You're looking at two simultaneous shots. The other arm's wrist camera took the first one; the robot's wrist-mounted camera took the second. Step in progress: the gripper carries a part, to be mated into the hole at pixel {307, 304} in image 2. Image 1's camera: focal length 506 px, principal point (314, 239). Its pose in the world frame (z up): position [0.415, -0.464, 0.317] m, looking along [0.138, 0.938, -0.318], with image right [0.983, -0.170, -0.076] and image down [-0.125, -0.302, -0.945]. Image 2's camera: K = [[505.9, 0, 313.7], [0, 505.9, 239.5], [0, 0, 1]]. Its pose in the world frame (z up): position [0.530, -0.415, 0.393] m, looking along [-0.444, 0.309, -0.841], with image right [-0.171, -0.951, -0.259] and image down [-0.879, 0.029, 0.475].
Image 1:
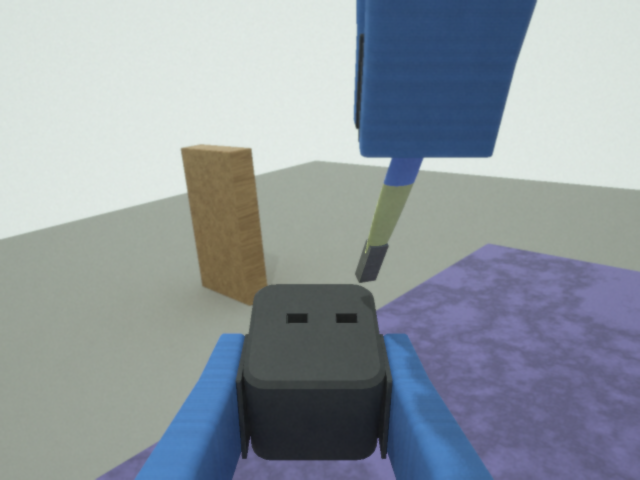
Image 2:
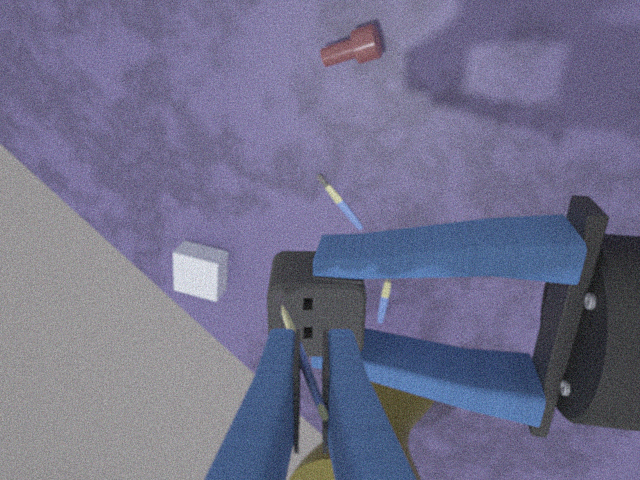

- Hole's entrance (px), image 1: (346, 317)
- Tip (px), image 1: (365, 277)
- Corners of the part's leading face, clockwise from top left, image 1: (354, 274), (371, 272), (375, 280), (358, 283)
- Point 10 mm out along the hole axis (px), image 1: (348, 284)
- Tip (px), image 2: (280, 299)
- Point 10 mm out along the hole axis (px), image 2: (307, 321)
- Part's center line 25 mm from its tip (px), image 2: (293, 334)
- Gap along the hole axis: 4.9 mm
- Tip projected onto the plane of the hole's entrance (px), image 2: (280, 291)
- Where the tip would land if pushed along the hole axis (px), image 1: (364, 293)
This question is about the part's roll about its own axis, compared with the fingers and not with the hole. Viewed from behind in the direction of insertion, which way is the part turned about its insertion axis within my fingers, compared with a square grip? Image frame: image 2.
Anticlockwise
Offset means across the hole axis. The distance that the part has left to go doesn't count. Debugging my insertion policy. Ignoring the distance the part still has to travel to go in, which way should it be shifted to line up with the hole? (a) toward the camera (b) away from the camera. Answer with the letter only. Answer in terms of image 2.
b
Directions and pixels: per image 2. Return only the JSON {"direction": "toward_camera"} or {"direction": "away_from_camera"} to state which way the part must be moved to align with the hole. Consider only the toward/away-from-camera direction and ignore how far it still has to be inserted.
{"direction": "away_from_camera"}
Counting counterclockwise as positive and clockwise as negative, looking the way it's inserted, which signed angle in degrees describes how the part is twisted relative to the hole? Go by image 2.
19°
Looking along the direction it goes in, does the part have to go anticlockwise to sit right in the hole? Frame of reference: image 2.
No
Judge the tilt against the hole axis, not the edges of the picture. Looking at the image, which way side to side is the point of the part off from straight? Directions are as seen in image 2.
Left
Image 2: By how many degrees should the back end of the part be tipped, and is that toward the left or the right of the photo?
11°, toward the left.
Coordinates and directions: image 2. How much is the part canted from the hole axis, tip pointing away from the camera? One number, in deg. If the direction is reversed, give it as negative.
10
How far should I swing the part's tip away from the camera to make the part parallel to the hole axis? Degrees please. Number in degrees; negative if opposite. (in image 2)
-10
